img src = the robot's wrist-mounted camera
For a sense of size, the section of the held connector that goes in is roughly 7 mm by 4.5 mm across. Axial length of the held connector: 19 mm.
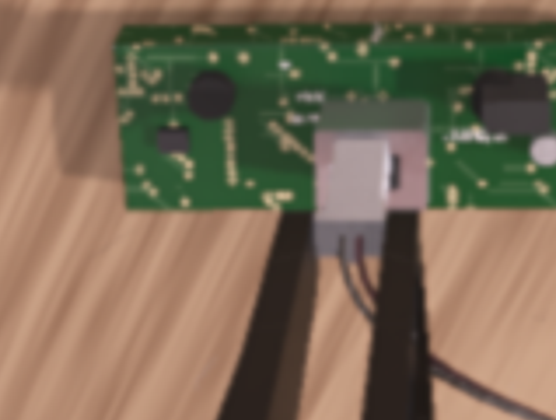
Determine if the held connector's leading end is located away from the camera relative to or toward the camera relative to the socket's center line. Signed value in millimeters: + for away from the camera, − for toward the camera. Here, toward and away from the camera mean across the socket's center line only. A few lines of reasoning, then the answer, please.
Leading end at (362, 154), socket at (371, 172)
Gap along the axis ≈ 0.4 mm
Pushed straight in, it lands at (362, 153)
Its miss has a component of 17.6 px toward the camera
Scale that way ≈ 6.83 px/mm
Offset = 17.6 / 6.83 = 2.6 mm
Answer: -2.6
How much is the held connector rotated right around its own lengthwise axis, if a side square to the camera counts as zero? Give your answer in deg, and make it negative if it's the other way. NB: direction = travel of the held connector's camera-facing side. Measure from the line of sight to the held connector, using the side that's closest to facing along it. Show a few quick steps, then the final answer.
Across its leading end, its midline runs from (335, 154) to (389, 154)
Square to the camera, that would run from (335, 151) to (389, 158)
So it's rolled about 8° left
Answer: -8
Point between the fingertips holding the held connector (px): (354, 235)
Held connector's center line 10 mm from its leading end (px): (356, 196)
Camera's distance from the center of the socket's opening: 20.9 cm
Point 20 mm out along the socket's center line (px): (360, 259)
